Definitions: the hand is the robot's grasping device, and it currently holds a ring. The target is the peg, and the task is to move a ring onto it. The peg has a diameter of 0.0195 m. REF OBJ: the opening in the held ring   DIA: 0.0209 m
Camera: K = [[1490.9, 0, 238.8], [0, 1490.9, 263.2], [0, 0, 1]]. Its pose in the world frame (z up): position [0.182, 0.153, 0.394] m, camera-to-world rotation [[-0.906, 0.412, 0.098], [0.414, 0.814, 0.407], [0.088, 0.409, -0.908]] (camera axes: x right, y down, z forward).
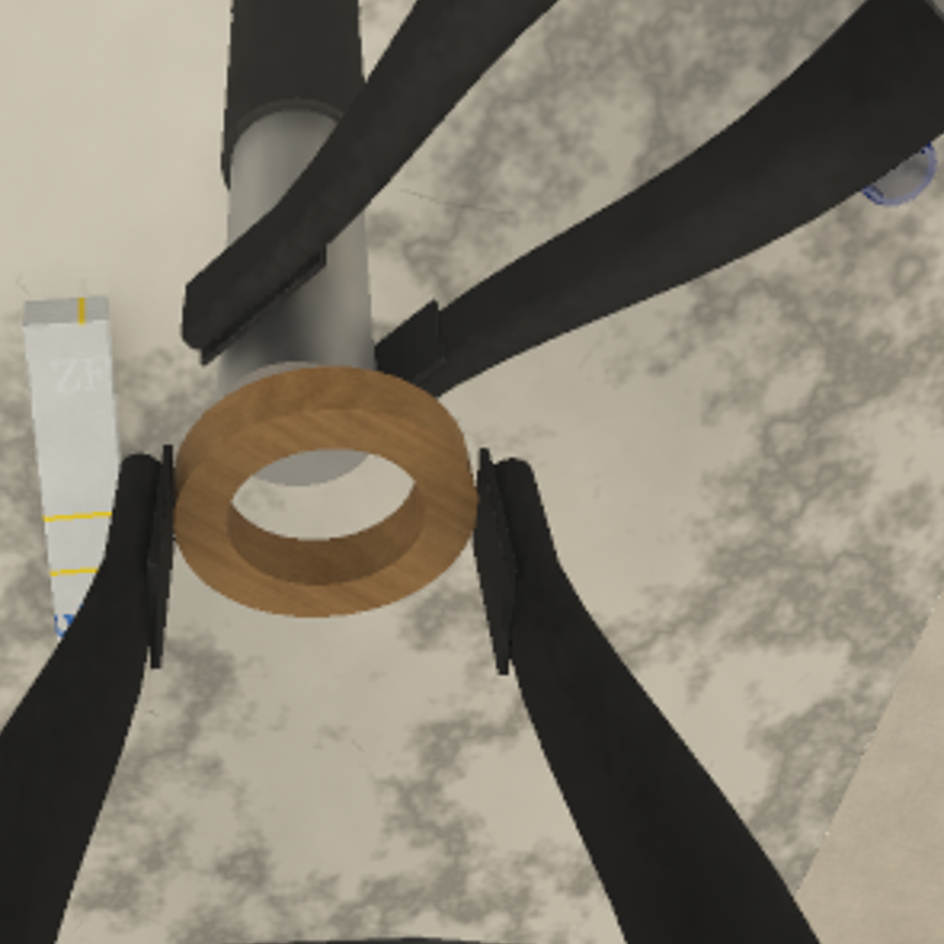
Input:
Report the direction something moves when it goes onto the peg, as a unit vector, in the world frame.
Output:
[-0.18, -0.12, -0.98]

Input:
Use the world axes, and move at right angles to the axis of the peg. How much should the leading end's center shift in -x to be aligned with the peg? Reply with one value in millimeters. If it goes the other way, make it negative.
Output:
-4.5

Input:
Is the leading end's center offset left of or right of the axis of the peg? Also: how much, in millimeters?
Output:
2.6 mm right

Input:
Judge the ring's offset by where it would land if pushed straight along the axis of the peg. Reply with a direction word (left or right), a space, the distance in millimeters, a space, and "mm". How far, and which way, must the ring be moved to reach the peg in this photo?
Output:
left 2.6 mm

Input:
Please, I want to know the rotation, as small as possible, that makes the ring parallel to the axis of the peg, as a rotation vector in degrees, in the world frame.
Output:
[4, 2, -1]

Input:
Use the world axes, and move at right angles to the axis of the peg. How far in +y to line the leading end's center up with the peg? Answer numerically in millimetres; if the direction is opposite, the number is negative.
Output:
+4.3

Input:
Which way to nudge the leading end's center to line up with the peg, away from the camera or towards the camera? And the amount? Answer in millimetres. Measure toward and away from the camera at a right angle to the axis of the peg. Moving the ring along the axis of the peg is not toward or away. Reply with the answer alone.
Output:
5.8 mm away

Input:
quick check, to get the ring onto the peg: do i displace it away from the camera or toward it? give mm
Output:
away from the camera, 5.8 mm

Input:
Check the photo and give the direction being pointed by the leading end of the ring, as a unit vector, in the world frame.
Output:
[-0.14, -0.20, -0.97]

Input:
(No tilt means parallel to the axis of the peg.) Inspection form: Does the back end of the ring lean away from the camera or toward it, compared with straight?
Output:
The back end leans 3° away from the camera.

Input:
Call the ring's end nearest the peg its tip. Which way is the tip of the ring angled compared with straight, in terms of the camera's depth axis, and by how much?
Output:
Toward the camera, 3°

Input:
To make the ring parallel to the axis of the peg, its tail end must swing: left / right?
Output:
left

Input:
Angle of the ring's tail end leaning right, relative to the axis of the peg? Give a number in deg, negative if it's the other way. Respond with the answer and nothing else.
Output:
+4

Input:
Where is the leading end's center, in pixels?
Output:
(320,474)

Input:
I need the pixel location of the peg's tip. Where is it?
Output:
(297,426)

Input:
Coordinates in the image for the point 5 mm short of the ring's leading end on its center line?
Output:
(324,508)

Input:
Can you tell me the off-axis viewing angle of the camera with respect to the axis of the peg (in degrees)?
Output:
41

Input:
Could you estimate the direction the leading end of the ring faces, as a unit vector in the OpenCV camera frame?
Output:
[-0.04, -0.62, 0.79]

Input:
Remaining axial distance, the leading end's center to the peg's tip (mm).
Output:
14.5 mm

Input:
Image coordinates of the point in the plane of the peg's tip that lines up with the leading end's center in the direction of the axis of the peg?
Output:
(318,388)

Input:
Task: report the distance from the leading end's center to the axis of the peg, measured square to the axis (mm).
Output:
6.4
